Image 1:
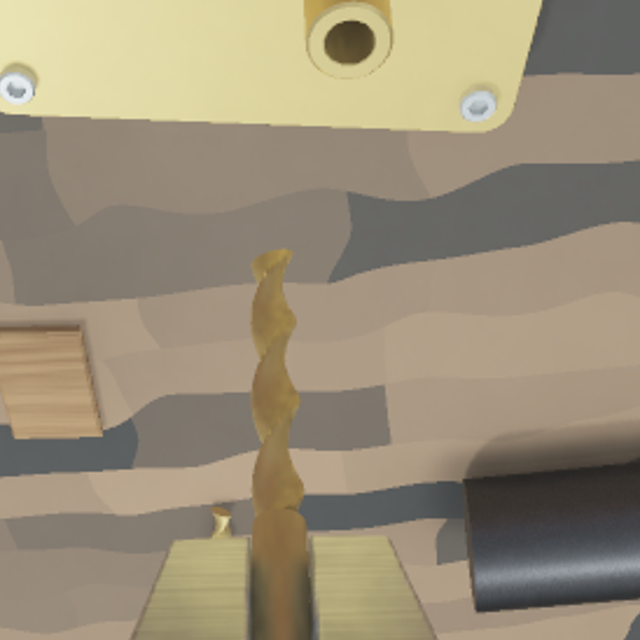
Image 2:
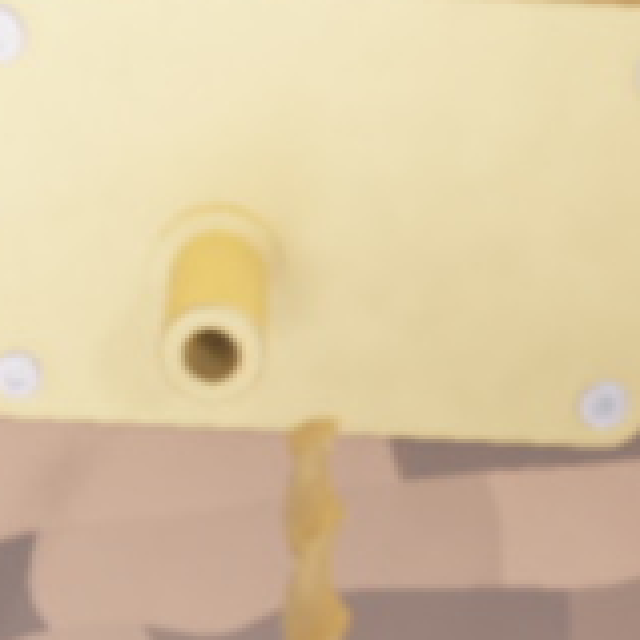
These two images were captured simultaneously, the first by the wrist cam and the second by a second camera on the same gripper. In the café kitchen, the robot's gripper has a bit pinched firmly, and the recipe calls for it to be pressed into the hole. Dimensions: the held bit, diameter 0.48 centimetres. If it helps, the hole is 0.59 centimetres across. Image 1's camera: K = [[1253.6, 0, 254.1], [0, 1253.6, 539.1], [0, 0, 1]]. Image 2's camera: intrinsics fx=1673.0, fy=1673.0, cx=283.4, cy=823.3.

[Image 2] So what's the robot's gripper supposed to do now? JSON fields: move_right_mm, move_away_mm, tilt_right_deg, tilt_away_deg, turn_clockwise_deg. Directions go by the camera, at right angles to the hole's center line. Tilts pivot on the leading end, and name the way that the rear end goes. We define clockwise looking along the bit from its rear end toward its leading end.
{"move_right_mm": -9.2, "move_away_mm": 7.2, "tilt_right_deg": 0, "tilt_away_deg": -8, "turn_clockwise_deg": 0}
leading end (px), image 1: (272, 259)
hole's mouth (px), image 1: (349, 43)
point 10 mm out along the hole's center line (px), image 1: (354, 98)
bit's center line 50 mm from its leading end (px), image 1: (281, 620)
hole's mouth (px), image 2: (211, 356)
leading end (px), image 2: (312, 429)
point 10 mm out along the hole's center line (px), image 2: (207, 403)
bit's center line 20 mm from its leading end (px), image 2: (315, 592)
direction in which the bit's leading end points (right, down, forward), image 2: [0.00, -0.75, 0.66]
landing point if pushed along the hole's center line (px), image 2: (310, 288)
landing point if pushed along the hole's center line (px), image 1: (268, 93)
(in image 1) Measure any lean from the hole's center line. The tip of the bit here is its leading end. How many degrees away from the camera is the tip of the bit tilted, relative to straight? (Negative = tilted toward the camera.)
8°
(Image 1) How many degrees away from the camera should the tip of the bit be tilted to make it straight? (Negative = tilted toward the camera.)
-8°
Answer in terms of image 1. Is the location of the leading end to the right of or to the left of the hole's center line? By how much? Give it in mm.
left, 10 mm
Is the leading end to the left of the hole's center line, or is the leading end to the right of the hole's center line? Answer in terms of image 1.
left
